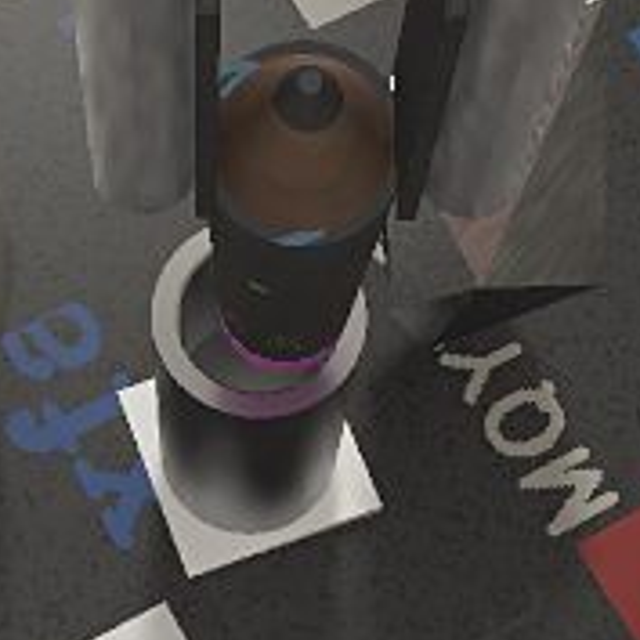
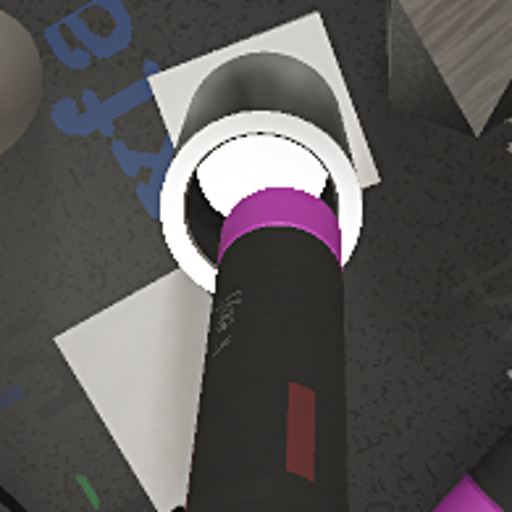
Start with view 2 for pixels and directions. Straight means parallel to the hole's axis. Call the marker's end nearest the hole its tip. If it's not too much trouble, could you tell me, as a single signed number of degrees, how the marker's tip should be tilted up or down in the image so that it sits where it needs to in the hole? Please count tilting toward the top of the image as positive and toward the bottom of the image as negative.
-13.1°
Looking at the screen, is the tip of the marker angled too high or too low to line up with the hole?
Too high
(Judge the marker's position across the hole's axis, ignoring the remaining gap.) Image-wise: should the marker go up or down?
Up
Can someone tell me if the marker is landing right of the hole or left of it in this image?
It's landing right of it.
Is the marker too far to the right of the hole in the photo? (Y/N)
Y
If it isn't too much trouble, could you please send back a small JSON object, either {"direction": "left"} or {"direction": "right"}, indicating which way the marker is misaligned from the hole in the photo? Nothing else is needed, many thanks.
{"direction": "right"}
